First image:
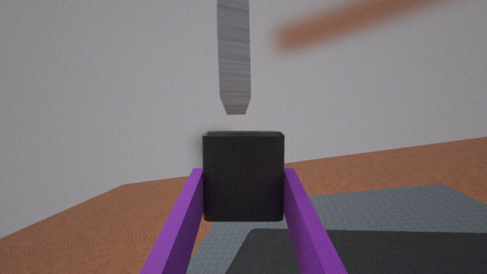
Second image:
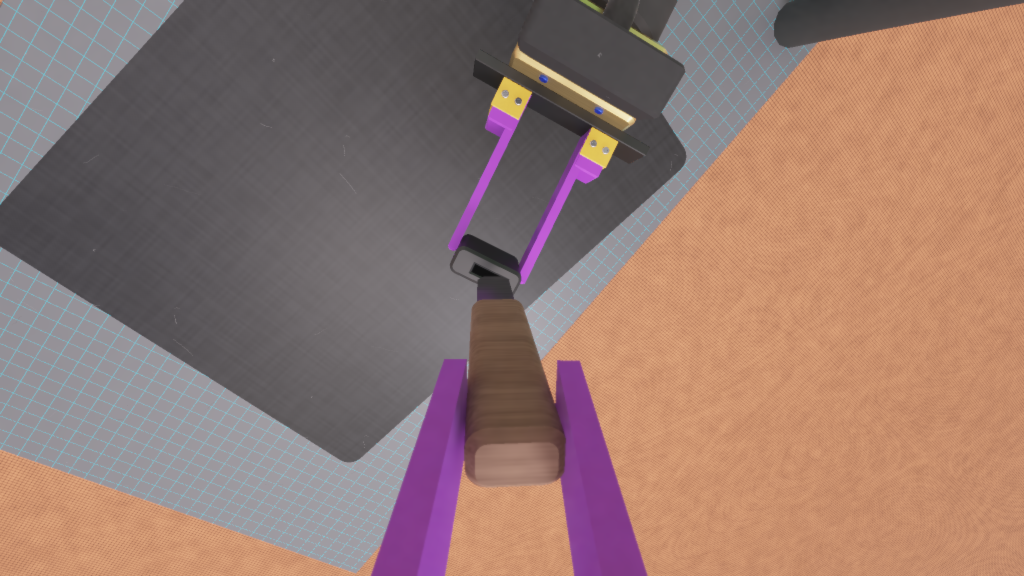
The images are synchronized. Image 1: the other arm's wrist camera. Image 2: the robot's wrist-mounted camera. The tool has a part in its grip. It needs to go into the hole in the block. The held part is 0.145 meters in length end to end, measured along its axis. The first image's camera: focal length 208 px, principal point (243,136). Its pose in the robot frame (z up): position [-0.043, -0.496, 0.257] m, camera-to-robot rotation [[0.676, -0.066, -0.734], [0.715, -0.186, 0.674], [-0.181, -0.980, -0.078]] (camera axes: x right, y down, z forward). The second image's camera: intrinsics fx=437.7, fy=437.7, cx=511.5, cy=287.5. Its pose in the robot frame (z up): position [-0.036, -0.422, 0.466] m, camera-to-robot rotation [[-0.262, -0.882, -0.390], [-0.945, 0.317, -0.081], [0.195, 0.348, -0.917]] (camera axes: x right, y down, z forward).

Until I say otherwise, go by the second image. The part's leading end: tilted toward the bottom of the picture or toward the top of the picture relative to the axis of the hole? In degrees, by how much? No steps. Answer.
Down, 1°

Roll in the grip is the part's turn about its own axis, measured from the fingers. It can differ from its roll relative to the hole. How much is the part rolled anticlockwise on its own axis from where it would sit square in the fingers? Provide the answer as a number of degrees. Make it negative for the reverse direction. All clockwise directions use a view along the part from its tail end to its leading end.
0

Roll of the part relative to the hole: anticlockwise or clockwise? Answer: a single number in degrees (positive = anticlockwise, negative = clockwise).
+27

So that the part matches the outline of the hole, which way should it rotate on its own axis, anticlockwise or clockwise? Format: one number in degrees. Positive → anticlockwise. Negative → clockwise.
-27

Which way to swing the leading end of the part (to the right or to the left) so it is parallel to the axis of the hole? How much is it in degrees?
Right, 2°

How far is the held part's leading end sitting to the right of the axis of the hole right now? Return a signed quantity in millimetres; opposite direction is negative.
+1.9

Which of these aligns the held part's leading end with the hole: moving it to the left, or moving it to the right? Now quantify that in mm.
Left, 1.9 mm

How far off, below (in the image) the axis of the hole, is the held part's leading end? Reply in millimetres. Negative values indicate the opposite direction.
-1.5

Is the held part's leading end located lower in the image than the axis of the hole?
No
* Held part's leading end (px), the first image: (236,114)
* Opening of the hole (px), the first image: (238,131)
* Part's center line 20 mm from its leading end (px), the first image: (235,70)
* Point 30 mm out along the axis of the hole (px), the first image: (238,66)
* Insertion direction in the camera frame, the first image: [0.00, 1.00, 0.07]
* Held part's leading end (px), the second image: (492,277)
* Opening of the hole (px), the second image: (489,276)
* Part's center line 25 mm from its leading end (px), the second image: (494,290)
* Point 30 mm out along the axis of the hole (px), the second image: (488,292)
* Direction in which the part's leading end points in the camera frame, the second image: [-0.07, -0.26, 0.96]
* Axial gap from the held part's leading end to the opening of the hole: 7.8 mm
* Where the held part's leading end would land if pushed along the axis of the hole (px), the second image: (492,273)
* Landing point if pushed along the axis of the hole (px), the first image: (236,131)

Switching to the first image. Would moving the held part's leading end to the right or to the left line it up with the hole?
Right

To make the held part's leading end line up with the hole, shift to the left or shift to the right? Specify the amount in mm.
Right, 1.1 mm

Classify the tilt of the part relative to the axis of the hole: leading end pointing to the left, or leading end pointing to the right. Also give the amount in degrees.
Right, 2°

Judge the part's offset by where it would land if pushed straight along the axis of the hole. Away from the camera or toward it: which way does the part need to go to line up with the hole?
away

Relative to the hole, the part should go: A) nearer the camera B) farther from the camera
B
